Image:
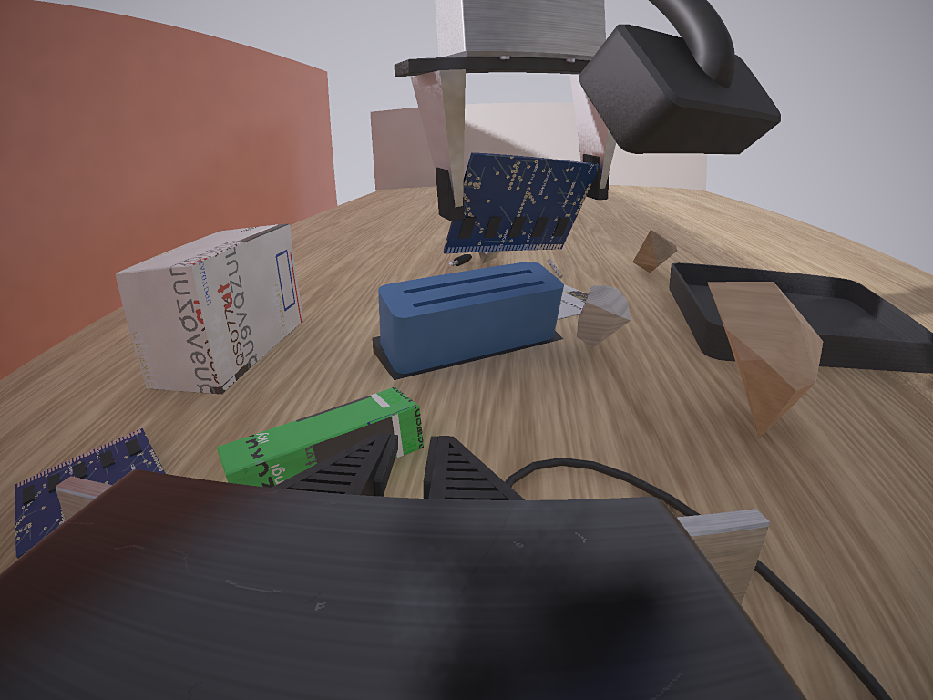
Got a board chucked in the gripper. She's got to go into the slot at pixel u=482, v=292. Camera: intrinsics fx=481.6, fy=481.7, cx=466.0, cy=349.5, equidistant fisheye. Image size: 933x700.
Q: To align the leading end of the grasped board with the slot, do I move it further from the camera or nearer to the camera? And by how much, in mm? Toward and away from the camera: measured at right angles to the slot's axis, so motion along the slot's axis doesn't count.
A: 21.7 mm nearer
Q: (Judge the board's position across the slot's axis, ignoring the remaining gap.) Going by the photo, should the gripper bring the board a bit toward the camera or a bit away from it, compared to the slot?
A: A bit toward the camera, 21.7 mm.
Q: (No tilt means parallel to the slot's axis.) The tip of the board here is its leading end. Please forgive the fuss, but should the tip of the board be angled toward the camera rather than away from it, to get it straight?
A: Yes
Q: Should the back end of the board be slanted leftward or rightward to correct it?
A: It should be slanted leftward.
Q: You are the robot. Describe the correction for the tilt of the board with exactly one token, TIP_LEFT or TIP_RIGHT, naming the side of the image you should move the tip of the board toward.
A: TIP_RIGHT
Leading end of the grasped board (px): (506, 250)
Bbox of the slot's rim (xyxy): [412, 280, 545, 307]
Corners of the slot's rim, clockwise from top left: (412, 303), (542, 280), (545, 283), (414, 307)
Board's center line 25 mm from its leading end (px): (521, 211)
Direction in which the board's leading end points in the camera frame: [-0.25, 0.65, 0.72]
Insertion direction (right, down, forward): [-0.07, 0.80, 0.60]
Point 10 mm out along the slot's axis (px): (484, 275)
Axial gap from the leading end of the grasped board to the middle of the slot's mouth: 14.8 mm
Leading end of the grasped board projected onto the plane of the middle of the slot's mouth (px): (503, 274)
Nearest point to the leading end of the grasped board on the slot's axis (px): (485, 266)
